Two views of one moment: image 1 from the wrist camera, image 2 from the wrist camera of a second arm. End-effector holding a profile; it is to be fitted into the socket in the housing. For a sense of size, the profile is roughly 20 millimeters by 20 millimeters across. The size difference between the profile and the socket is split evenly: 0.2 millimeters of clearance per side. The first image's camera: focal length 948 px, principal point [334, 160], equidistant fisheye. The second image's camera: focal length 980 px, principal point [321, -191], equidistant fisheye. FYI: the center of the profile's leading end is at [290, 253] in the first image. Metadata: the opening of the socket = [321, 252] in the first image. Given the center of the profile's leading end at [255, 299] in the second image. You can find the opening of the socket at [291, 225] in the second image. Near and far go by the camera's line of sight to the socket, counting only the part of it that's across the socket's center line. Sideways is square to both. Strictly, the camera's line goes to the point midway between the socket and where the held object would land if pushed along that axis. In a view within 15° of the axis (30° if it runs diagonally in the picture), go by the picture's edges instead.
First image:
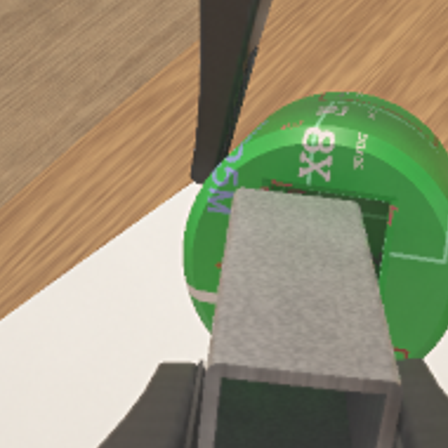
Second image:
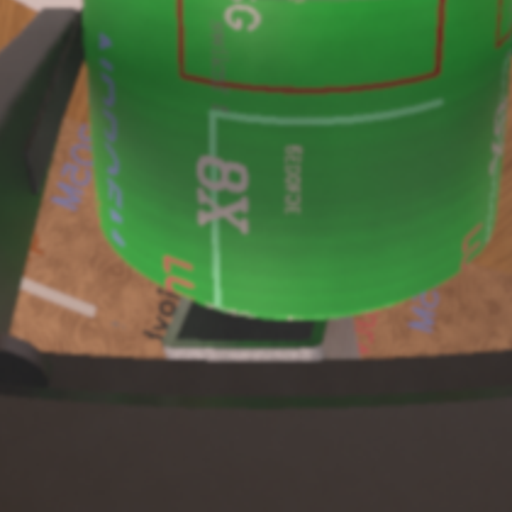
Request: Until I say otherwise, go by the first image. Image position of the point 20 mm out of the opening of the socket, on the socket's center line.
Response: [304, 295]
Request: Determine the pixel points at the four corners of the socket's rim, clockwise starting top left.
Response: [269, 186], [389, 204], [373, 316], [257, 298]
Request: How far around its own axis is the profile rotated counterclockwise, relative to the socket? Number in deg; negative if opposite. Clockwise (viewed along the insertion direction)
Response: -1
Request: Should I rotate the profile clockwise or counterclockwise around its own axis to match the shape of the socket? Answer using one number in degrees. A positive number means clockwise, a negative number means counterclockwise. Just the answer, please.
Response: -1
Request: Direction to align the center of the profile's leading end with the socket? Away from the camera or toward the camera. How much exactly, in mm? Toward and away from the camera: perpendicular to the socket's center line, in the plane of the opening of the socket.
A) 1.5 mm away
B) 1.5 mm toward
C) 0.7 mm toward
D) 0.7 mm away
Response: A
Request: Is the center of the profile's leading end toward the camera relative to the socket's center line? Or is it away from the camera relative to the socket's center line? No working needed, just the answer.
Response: Toward
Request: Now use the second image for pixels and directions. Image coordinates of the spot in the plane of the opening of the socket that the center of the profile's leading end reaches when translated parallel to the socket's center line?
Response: [254, 232]
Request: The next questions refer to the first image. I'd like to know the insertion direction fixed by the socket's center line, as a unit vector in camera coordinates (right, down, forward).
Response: [0.12, -0.23, 0.97]
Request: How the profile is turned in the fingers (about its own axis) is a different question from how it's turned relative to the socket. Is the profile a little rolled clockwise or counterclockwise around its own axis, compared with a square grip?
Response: Clockwise
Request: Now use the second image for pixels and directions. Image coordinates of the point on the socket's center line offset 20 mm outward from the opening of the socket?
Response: [290, 345]
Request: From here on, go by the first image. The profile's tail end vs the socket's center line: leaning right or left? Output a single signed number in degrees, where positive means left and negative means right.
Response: -10
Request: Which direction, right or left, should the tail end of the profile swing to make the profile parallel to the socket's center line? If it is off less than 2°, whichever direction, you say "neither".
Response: Left
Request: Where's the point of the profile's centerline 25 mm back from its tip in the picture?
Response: [291, 322]
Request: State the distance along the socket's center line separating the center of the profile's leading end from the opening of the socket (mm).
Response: 10.5 mm
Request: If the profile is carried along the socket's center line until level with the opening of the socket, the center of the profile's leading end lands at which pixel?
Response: [300, 233]
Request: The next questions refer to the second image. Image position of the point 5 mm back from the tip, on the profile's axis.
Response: [262, 329]
